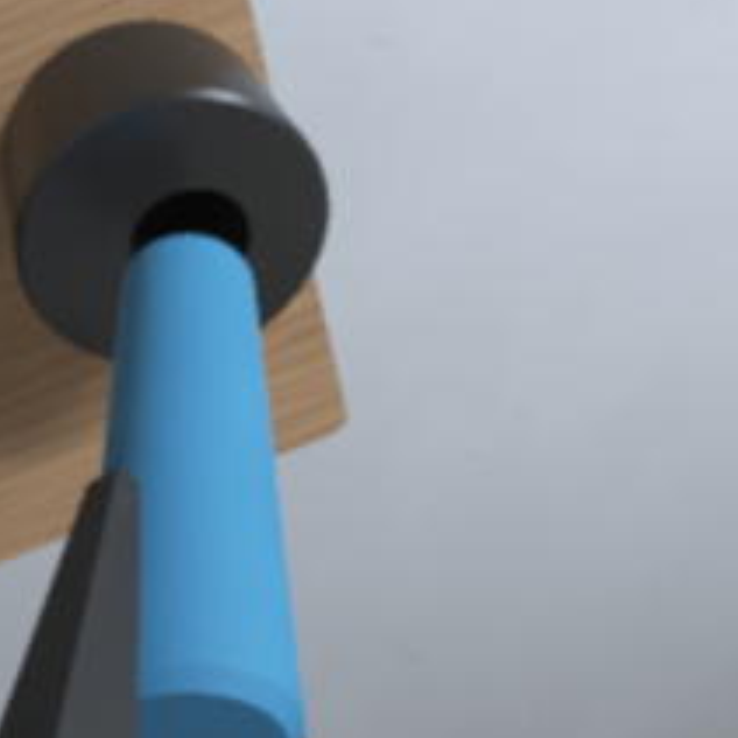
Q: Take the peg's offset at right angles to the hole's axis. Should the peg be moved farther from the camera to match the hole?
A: Yes
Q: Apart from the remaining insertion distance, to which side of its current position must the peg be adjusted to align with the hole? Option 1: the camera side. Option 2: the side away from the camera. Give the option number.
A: 2
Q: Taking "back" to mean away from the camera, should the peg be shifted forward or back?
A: back
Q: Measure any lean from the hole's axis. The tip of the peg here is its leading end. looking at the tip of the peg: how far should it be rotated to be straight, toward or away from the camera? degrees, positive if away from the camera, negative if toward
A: -7°
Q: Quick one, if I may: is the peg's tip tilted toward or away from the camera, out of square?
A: Away
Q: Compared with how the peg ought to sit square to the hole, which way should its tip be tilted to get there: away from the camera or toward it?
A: Toward it
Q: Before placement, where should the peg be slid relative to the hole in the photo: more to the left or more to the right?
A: It should be slid more to the right.
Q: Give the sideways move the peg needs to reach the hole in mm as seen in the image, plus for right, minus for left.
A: +4.1 mm
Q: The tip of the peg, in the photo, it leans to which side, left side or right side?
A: right
